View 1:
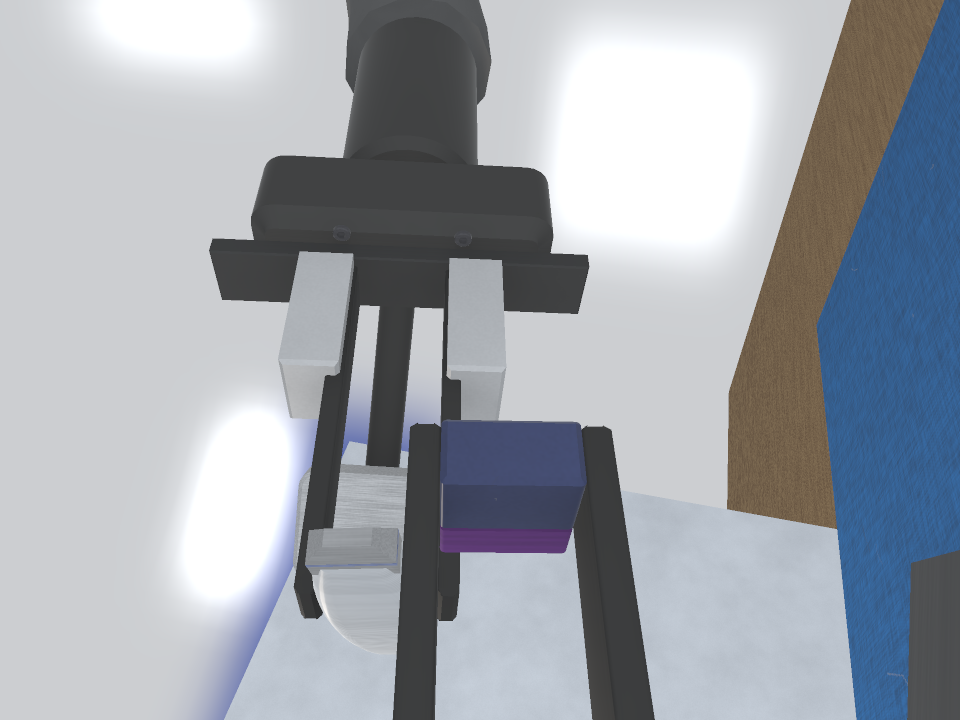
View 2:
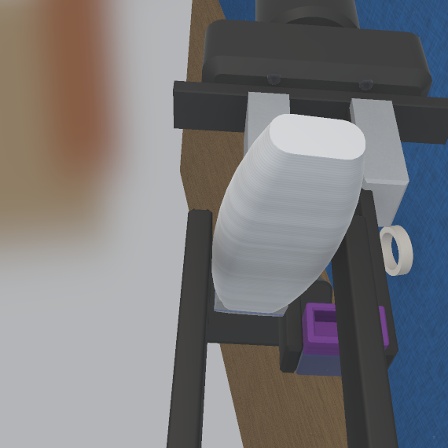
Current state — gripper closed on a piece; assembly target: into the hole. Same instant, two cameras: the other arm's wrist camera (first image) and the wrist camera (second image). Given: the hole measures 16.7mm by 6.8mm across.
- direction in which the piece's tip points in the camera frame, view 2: [-0.16, 0.56, 0.81]
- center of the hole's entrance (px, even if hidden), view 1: (502, 523)
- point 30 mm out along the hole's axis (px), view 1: (492, 591)
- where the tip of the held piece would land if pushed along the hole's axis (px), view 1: (342, 516)
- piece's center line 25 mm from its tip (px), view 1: (369, 581)
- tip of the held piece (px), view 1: (347, 537)

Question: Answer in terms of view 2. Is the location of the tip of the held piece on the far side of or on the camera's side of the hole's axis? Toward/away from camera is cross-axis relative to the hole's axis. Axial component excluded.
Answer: camera's side
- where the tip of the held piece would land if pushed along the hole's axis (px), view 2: (243, 321)
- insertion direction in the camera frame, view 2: [-0.08, 0.63, 0.78]
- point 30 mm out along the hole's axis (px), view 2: (374, 264)
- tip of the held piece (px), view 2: (246, 307)
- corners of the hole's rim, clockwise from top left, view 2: (314, 309), (377, 312), (381, 336), (316, 334)

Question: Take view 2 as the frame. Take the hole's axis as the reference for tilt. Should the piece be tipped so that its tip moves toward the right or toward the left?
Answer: Its tip should move toward the right.

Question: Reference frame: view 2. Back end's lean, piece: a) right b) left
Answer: a
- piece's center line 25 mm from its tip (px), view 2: (264, 264)
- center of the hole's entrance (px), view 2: (347, 322)

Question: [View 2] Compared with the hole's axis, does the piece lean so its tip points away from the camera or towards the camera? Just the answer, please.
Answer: away

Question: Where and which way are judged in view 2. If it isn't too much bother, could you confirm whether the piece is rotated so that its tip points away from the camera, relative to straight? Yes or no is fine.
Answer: Yes
